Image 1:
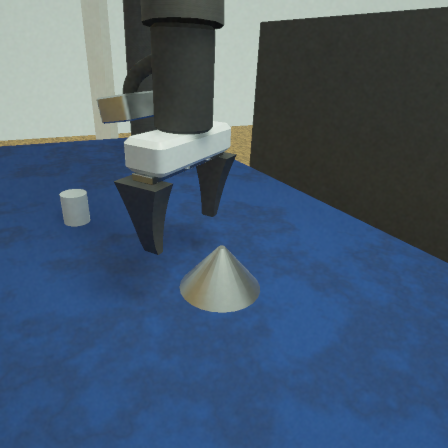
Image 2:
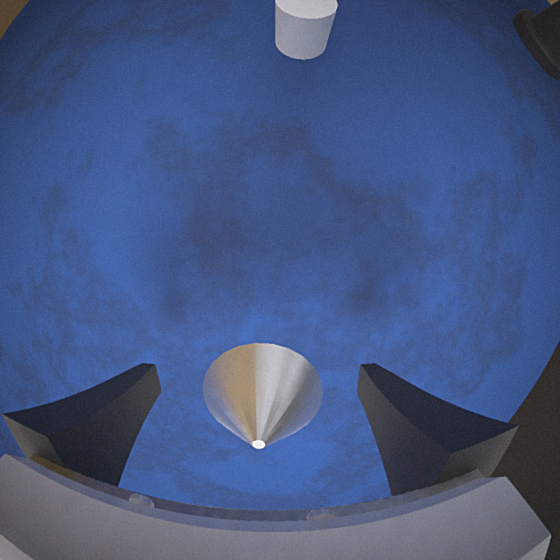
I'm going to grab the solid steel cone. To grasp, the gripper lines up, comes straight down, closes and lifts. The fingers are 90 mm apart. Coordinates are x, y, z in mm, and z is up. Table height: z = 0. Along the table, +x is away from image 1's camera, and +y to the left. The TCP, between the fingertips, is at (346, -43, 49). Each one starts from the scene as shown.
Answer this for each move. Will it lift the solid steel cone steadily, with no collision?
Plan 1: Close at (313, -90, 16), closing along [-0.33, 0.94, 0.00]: No
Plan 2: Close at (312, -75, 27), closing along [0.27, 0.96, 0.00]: No
